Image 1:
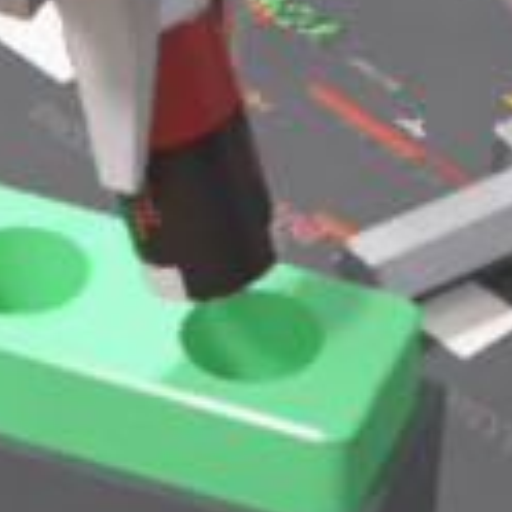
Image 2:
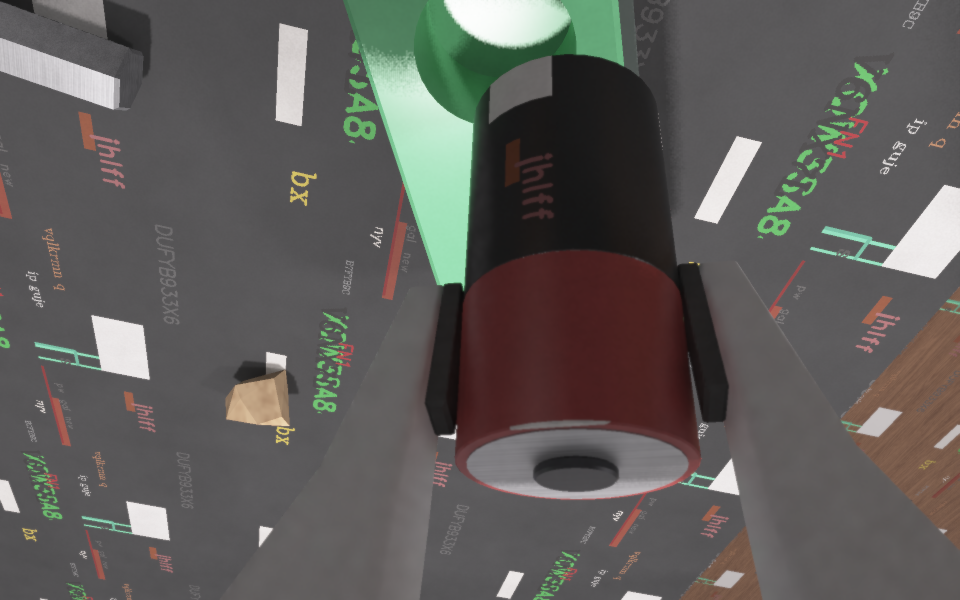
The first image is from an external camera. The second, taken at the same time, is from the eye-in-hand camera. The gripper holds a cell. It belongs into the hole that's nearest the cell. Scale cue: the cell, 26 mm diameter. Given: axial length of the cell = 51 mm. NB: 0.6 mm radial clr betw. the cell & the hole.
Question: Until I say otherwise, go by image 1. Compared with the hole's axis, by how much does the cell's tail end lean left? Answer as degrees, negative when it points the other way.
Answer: 16

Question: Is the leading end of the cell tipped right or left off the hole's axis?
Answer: right

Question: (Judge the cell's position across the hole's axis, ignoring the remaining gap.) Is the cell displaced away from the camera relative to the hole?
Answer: No

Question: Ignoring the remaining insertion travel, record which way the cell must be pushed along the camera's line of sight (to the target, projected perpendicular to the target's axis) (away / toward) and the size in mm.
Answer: Away, 9 mm

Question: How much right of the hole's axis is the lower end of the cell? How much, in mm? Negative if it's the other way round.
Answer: -7

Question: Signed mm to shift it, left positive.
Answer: -7 mm

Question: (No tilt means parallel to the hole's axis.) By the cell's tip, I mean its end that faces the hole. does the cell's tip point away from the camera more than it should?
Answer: no
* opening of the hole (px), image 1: x=251, y=335
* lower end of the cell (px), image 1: x=214, y=264
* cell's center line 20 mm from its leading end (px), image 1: x=183, y=166
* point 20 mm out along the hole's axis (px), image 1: x=252, y=249
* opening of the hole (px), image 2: x=494, y=52
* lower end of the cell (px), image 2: x=564, y=125
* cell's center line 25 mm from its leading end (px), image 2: x=569, y=272
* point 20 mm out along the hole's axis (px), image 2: x=487, y=107
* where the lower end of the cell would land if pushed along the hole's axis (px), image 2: x=561, y=58
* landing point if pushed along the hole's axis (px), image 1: x=213, y=366

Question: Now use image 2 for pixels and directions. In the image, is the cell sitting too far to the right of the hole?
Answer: Yes
